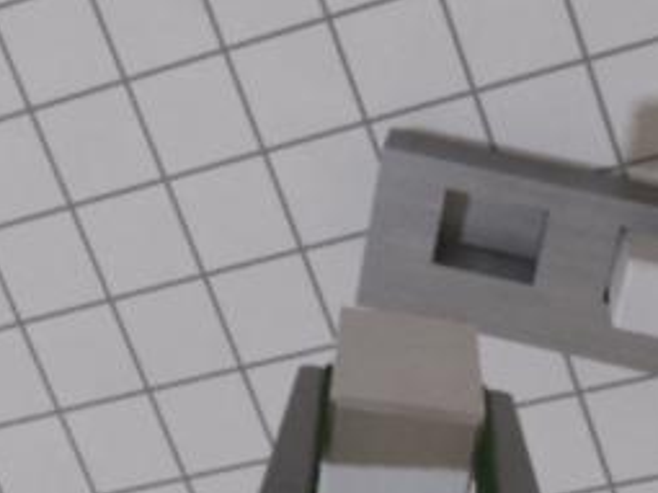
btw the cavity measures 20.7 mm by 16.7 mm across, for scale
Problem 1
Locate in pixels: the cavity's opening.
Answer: x=489, y=237

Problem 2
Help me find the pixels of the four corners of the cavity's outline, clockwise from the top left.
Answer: x=445, y=187, x=549, y=210, x=533, y=286, x=431, y=263

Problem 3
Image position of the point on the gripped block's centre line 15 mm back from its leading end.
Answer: x=399, y=432

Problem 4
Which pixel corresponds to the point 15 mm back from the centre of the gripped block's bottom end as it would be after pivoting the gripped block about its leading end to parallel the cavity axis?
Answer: x=385, y=428

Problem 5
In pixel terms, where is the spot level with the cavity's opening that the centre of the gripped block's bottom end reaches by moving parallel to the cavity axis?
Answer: x=443, y=166

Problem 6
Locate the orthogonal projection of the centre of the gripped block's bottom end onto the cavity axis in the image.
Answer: x=467, y=456

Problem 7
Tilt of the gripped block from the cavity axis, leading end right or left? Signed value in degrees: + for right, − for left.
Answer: -7

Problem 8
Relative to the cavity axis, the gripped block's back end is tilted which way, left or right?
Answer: Right

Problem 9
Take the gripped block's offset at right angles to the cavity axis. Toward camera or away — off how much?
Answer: 13 mm toward the camera.

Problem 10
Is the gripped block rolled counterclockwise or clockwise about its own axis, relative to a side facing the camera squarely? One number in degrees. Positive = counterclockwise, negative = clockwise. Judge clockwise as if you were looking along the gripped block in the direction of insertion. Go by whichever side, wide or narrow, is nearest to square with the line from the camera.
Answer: -7
